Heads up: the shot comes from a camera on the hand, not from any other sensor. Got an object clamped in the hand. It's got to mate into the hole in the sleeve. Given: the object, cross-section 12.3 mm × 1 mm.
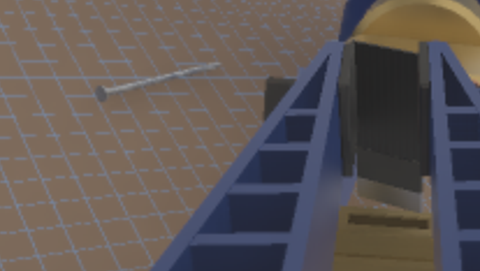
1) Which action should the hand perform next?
Swing the object's rear end 7° to the right and 6° nearer to the camera, pivoting on its tip. Roll it 27° anticlockwise, as seen from its rear end. Shift the object 3 mm nearer to the camera. Then guide it straight in.
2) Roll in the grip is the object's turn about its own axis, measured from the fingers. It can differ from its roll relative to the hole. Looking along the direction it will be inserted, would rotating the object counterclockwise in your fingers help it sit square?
Yes
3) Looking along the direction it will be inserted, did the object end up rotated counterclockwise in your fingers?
No
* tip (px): [390, 203]
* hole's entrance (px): [388, 220]
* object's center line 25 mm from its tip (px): [387, 72]
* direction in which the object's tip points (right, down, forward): [-0.01, 0.89, 0.46]
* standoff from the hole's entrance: 1 mm
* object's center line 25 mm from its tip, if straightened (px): [404, 81]
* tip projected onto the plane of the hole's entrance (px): [389, 209]
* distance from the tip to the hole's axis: 3 mm
